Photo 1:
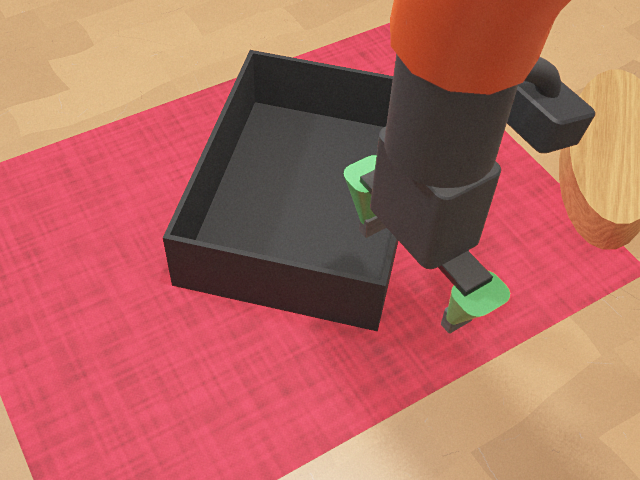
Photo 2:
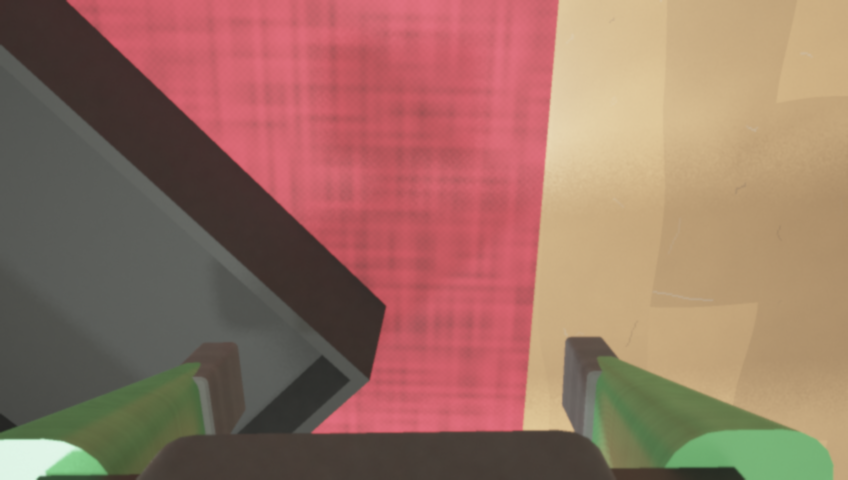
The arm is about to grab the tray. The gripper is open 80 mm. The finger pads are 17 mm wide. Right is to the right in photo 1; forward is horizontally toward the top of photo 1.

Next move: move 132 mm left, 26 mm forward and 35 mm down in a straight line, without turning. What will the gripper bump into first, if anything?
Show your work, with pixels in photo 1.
Path of the gripper's tip: [413, 273] to [217, 268]
Height above the table: 78 mm to 43 mm
After 132 mm, a finger hits the tray at [179, 212].
Answer: The tray
